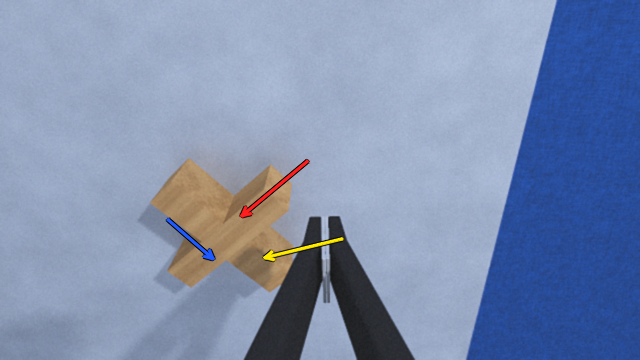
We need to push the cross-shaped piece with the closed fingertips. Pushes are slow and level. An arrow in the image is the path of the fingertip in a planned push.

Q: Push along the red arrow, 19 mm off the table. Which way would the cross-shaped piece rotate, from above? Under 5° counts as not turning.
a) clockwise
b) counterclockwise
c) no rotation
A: c
